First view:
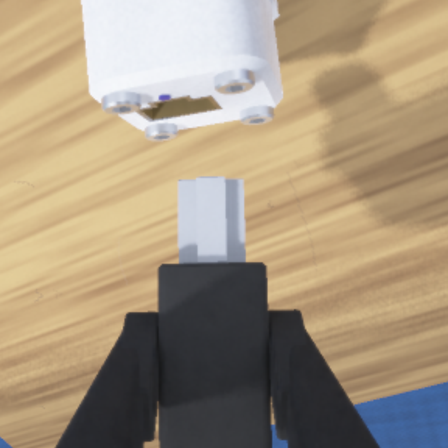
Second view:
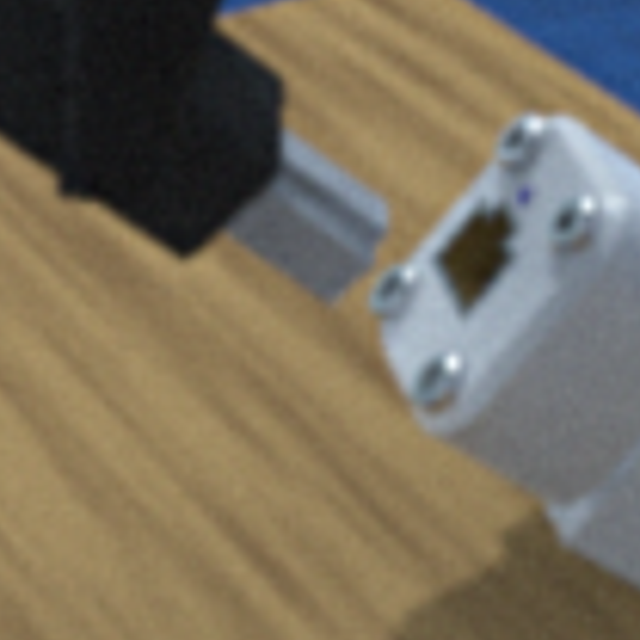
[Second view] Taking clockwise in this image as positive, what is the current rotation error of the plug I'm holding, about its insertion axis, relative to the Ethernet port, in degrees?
+13°
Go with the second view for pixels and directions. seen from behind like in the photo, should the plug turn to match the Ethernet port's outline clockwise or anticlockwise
anticlockwise
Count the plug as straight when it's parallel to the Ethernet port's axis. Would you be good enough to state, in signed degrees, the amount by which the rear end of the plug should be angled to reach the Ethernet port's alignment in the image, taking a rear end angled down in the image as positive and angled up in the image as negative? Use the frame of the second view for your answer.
+3°
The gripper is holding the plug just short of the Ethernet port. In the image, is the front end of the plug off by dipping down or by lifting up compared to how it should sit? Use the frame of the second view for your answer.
down
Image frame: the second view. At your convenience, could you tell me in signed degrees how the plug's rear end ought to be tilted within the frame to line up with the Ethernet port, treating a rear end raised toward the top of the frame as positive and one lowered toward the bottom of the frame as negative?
-3°
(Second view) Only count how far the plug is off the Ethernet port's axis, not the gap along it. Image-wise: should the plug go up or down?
Up
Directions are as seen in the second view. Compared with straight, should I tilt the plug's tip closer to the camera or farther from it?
Farther from the camera.
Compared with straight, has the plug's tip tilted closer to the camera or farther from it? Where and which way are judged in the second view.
Closer to the camera.
